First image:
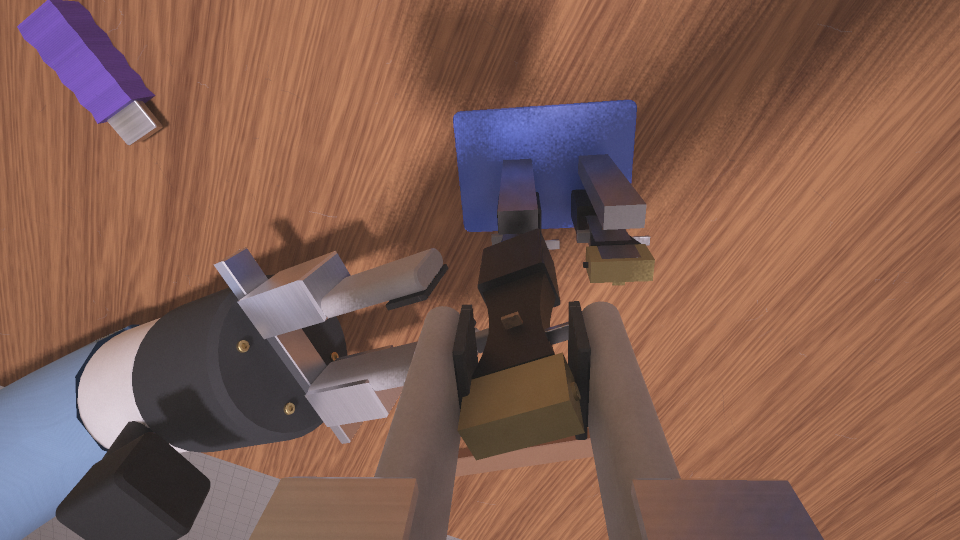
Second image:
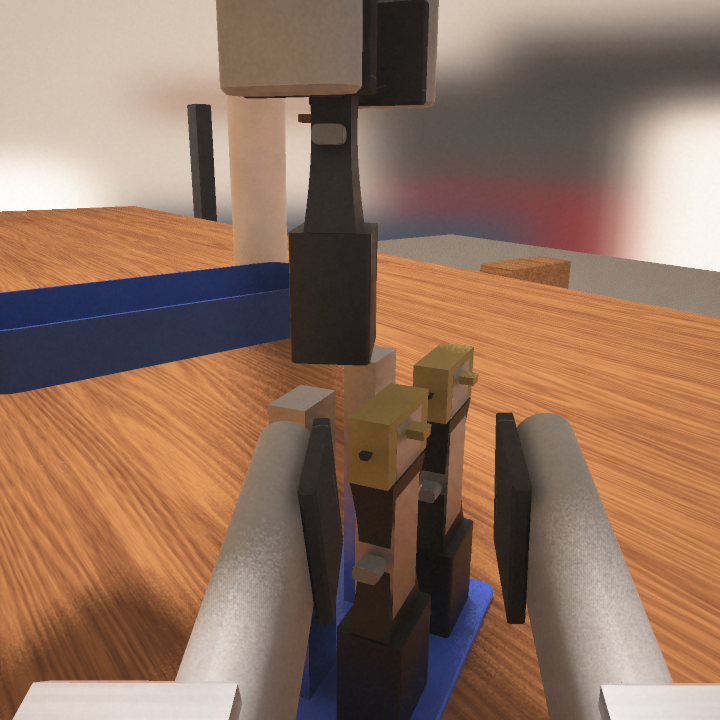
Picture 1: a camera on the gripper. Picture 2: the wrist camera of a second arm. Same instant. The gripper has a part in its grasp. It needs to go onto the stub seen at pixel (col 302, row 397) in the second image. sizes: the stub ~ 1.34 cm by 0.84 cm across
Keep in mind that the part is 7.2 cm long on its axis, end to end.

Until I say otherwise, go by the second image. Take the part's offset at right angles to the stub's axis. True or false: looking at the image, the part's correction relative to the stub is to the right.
False

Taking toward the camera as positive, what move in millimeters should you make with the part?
-3.7 mm

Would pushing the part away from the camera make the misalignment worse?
No

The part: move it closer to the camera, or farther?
Farther
